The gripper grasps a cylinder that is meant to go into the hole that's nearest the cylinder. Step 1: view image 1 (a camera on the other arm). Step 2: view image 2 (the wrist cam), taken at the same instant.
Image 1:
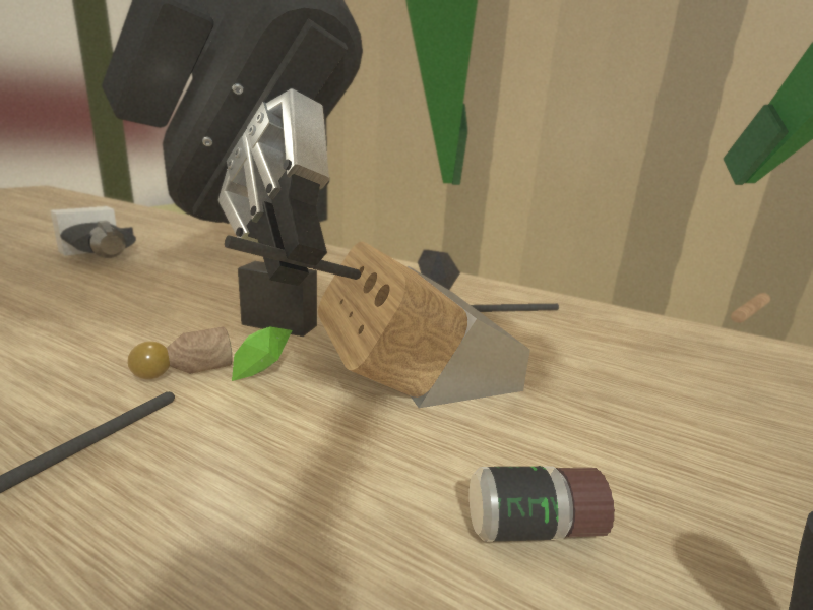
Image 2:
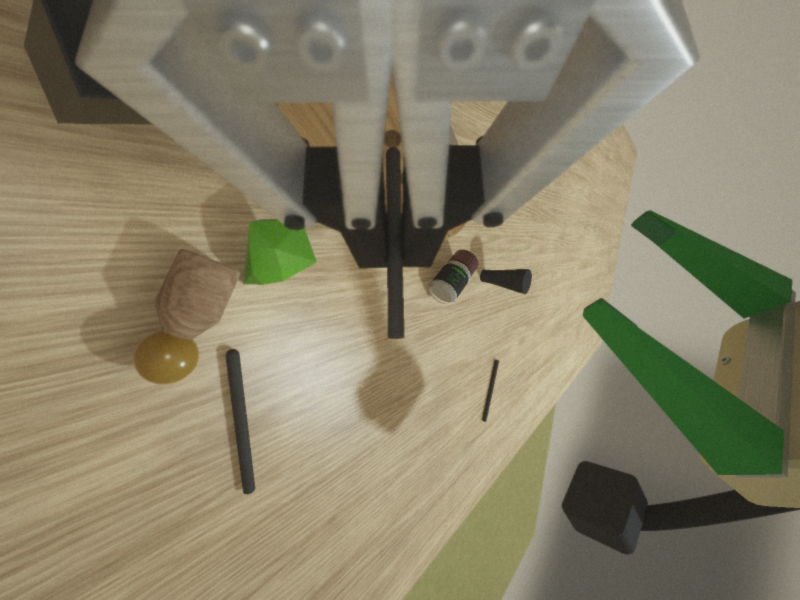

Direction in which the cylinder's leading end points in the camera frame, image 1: [0.70, 0.15, 0.70]
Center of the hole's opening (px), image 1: (359, 271)
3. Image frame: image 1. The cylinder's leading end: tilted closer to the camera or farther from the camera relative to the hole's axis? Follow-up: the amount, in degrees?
17° farther
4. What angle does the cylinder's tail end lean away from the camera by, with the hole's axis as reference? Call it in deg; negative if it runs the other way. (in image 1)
-17
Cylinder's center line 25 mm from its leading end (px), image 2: (394, 211)
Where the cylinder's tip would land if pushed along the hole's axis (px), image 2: (393, 148)
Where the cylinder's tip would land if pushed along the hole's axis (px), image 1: (360, 275)
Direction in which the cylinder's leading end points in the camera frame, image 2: [-0.02, -0.96, 0.26]
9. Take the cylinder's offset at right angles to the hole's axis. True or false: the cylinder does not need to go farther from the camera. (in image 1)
False
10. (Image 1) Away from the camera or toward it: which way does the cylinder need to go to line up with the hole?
away
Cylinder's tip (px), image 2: (393, 148)
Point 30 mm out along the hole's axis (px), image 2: (391, 193)
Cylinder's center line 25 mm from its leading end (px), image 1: (317, 264)
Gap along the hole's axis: 0.3 mm
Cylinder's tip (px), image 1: (359, 275)
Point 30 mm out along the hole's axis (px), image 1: (307, 243)
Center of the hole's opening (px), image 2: (392, 139)
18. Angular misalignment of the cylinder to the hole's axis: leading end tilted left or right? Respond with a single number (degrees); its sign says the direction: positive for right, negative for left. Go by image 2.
-1
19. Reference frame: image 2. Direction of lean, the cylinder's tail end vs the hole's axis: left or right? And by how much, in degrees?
1° right
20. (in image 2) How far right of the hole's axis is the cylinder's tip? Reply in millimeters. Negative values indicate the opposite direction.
0.4
